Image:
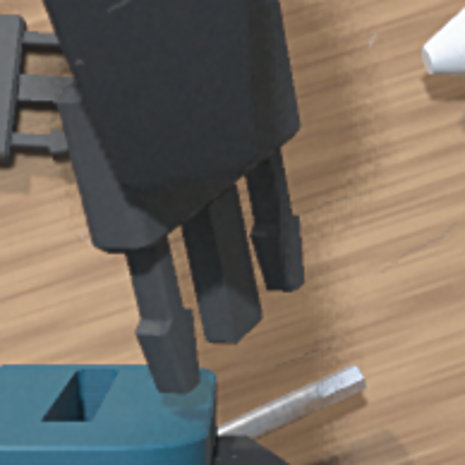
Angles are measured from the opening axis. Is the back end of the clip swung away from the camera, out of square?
No
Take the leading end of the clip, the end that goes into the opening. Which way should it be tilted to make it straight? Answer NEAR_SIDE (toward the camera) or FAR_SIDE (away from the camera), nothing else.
NEAR_SIDE
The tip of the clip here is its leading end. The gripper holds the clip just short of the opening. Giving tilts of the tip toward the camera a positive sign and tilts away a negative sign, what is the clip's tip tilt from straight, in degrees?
-15°
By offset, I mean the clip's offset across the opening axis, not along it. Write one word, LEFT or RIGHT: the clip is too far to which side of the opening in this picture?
RIGHT
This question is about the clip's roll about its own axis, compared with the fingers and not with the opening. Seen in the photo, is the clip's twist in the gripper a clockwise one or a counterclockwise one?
It's a clockwise twist.
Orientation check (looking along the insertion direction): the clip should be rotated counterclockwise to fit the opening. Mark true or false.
True
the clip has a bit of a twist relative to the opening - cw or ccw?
cw
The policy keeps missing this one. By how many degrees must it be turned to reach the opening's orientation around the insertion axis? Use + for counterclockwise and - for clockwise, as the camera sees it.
29°
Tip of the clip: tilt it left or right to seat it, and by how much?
Left by 11°
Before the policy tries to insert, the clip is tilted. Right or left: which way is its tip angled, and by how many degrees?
Right, 11 degrees
